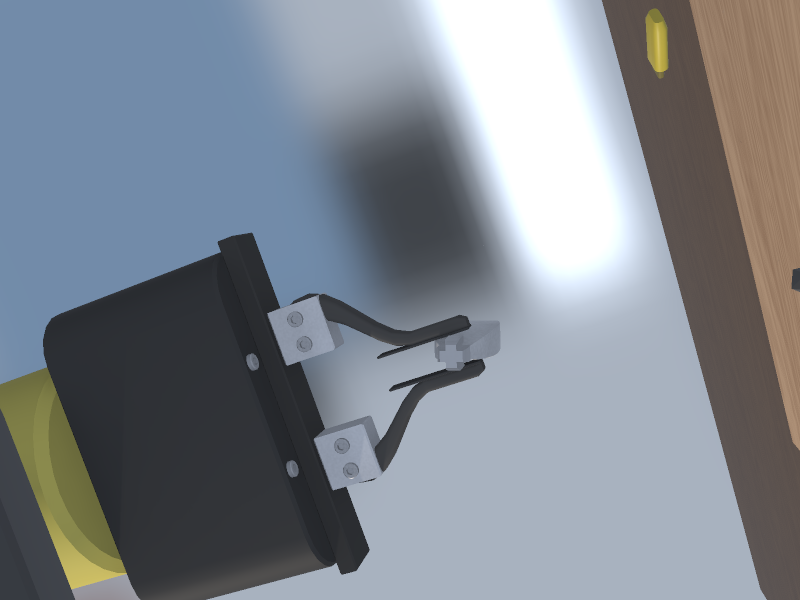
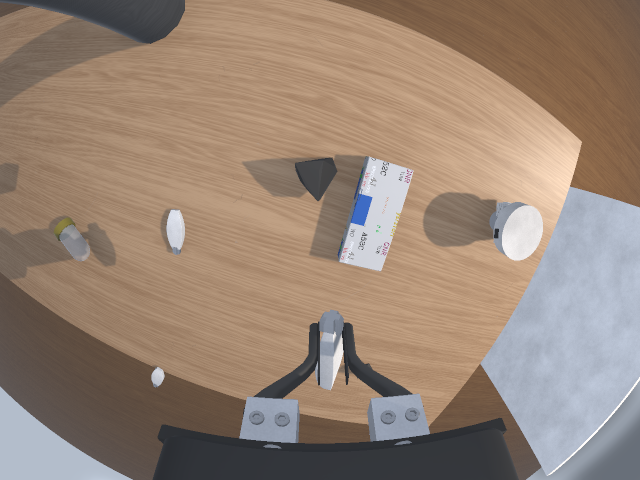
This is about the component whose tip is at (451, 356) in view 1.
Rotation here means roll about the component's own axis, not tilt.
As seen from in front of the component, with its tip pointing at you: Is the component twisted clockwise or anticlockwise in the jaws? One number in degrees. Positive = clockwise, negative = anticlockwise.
18

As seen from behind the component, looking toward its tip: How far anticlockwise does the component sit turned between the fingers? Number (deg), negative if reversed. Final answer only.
18

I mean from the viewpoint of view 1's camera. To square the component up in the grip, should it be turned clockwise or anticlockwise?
anticlockwise

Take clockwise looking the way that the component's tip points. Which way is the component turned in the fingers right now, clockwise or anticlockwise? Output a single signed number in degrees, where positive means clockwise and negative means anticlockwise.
-18
